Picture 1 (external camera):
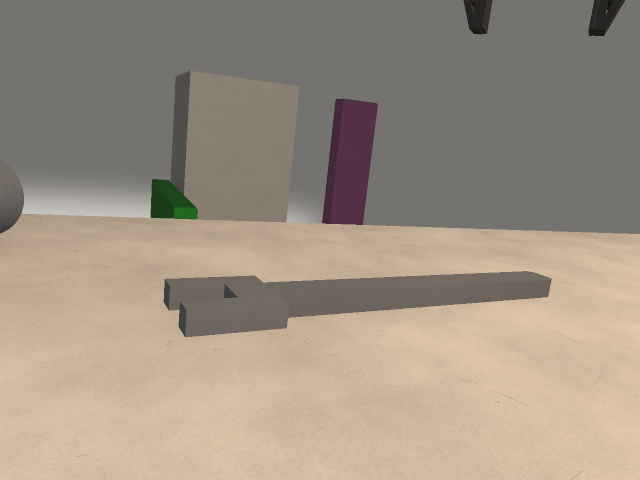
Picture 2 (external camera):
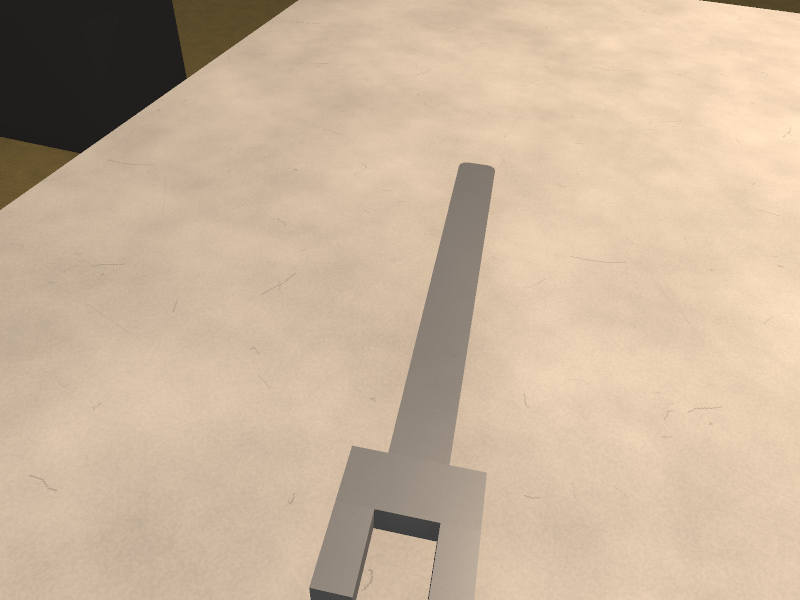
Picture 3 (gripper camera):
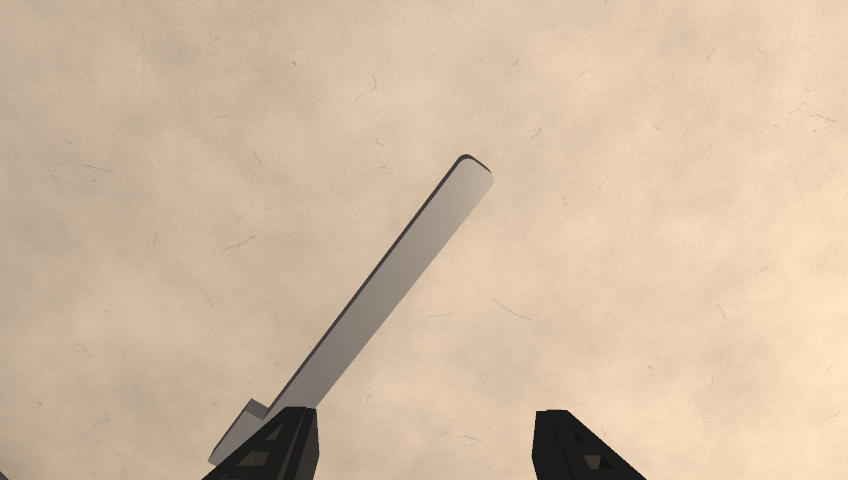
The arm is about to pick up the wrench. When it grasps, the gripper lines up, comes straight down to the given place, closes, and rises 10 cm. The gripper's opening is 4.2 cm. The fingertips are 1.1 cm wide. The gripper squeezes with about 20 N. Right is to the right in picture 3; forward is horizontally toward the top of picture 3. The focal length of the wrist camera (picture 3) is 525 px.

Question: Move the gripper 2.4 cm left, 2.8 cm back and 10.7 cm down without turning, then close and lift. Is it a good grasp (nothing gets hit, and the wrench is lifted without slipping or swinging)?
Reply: No.

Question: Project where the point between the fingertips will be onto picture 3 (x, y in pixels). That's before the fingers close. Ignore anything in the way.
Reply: [366, 306]

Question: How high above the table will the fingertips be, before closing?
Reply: 1.3 cm

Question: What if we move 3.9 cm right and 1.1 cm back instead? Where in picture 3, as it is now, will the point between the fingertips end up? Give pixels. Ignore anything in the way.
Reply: [618, 477]

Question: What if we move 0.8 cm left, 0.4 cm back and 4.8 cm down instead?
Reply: [398, 328]
